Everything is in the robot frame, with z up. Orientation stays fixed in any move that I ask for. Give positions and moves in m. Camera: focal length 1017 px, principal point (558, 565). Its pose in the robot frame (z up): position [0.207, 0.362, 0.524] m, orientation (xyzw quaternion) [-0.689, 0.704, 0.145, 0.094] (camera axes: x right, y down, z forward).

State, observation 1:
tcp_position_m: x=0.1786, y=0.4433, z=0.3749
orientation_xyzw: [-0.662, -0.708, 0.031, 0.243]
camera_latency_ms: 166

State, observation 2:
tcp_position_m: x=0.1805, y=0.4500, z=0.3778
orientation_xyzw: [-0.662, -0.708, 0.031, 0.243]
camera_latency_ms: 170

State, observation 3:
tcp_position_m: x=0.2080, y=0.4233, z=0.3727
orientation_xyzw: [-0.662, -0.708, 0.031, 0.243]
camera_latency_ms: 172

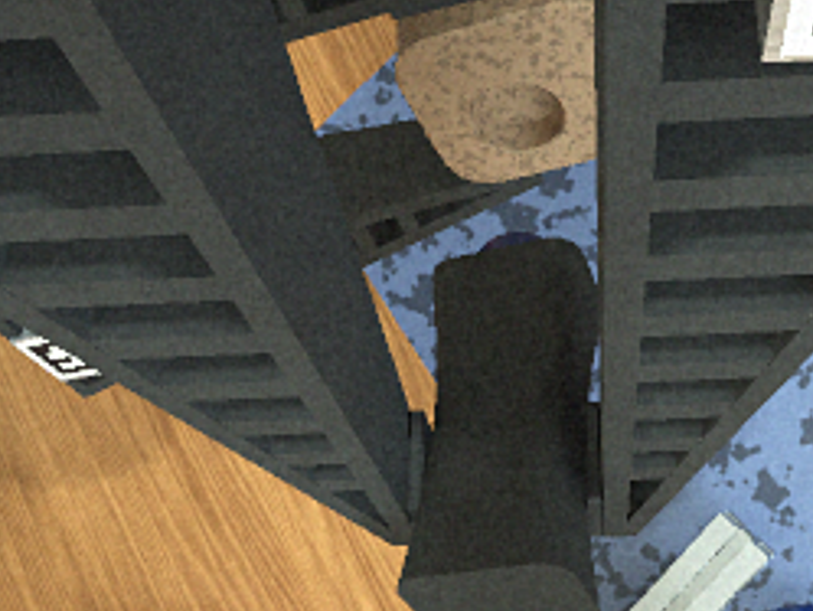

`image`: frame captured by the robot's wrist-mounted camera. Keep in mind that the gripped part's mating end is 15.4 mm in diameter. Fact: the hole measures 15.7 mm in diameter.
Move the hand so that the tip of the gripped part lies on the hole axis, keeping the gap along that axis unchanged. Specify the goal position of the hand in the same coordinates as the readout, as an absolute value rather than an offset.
x=0.2107, y=0.4210, z=0.3788

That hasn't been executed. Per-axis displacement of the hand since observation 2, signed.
x=0.0275, y=-0.0267, z=-0.0051

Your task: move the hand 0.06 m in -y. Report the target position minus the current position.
x=0.0000, y=-0.0600, z=0.0000
